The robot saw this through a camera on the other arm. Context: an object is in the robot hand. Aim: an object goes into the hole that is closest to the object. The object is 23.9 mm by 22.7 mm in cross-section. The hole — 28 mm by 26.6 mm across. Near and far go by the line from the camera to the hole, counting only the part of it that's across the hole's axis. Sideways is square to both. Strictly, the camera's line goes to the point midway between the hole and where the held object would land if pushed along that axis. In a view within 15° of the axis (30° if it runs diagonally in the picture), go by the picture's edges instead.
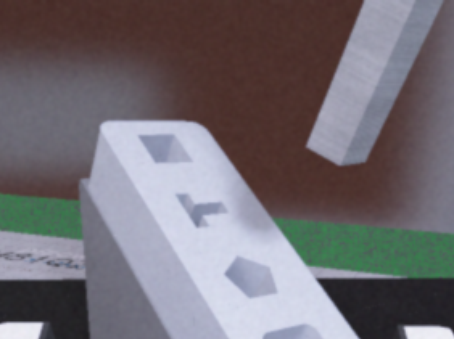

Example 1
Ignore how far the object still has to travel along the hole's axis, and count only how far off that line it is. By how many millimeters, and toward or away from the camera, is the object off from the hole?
2.5 mm toward the camera.

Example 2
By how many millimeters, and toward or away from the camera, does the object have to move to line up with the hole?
2.5 mm away from the camera.

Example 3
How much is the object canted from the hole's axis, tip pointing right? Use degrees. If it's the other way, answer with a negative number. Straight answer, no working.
6

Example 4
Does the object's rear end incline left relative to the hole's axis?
Yes

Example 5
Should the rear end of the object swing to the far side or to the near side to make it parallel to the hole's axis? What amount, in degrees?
Near side, 5°

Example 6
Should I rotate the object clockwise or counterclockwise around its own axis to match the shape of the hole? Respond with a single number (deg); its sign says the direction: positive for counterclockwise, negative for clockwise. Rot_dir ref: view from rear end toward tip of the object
-7

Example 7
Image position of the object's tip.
(334, 149)

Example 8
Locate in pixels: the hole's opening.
(251, 277)

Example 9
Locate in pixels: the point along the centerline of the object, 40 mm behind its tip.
(384, 35)

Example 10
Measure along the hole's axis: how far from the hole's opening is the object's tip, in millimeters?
74.2 mm

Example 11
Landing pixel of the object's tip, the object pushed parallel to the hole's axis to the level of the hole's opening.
(257, 284)
